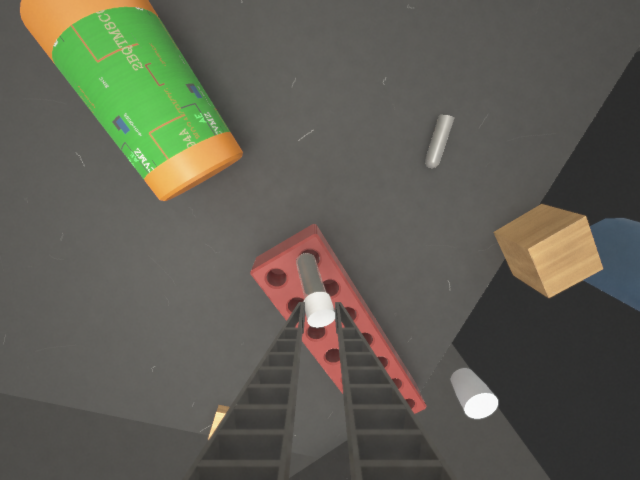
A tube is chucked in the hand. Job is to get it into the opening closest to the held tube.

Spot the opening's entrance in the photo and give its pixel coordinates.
(309, 259)
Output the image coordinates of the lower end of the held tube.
(305, 259)
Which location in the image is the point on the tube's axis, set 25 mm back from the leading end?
(312, 284)
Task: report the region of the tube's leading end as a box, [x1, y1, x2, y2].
[296, 253, 313, 266]
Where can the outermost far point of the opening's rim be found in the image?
(310, 268)
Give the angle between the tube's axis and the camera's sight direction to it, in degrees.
44.3
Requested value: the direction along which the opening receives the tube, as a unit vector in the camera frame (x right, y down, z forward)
[-0.05, -0.33, 0.94]
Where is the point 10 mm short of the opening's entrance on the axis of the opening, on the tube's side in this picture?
(310, 264)
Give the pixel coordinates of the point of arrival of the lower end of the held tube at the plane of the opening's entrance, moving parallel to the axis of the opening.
(305, 254)
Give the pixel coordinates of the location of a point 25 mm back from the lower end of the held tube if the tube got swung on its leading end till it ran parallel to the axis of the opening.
(305, 275)
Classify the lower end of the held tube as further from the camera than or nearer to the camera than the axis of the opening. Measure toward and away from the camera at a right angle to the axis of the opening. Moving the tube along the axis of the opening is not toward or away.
nearer
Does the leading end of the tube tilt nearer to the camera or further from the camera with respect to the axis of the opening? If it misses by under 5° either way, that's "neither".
nearer
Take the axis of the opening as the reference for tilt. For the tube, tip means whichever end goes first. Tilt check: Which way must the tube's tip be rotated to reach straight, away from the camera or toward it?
The tip must be rotated 20.0° away from the camera.
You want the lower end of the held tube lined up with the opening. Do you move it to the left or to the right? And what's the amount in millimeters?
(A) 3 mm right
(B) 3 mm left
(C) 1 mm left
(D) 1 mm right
A
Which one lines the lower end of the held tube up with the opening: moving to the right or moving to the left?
right
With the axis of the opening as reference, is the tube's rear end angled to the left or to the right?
right
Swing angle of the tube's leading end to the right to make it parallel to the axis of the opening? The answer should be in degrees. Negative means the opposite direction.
10.0
